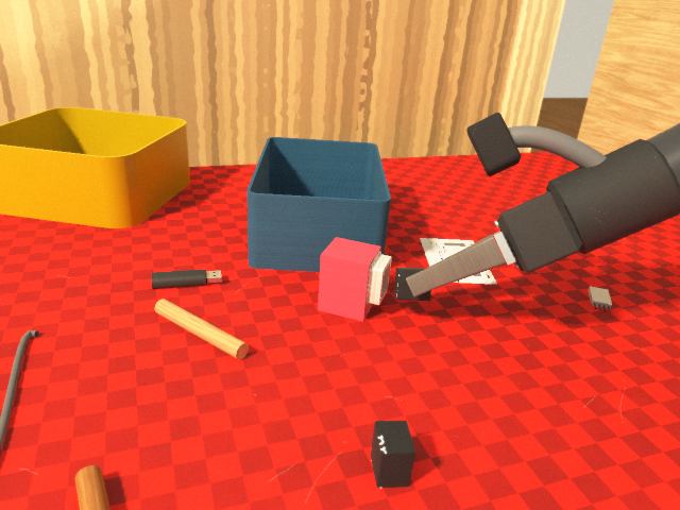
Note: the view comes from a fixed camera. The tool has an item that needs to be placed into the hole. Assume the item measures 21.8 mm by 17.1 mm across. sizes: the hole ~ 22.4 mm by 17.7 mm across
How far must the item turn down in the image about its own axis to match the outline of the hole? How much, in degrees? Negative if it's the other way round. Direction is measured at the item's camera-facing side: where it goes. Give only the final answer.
22
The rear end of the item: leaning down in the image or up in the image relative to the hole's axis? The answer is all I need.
Up
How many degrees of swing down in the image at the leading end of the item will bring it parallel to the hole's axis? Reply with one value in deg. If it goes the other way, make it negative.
-10
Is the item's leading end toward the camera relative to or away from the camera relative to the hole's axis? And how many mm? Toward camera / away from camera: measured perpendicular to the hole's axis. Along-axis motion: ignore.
Unclear from this view: probably between 12 mm toward and 7 mm away. A closer look or another angle would help.
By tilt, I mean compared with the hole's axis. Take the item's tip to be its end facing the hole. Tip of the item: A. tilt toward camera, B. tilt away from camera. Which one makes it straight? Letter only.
B
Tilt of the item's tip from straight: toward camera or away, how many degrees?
Toward, 16°
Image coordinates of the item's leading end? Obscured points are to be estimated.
[396, 282]
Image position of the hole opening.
[385, 280]
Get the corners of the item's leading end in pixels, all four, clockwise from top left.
[396, 266], [398, 269], [397, 299], [394, 295]
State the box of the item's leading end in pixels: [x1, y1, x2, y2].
[394, 266, 398, 299]
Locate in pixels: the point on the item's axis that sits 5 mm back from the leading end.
[403, 283]
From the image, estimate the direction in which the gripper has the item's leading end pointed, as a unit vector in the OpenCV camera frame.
[-1.00, -0.05, -0.02]
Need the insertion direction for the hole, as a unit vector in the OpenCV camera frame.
[-0.94, -0.21, 0.26]
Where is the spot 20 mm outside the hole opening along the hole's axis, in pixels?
[412, 286]
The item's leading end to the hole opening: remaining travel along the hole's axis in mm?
9 mm
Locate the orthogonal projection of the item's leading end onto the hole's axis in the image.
[397, 283]
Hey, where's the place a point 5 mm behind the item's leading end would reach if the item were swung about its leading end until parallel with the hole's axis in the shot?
[403, 284]
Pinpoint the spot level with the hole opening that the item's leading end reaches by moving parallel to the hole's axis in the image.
[384, 280]
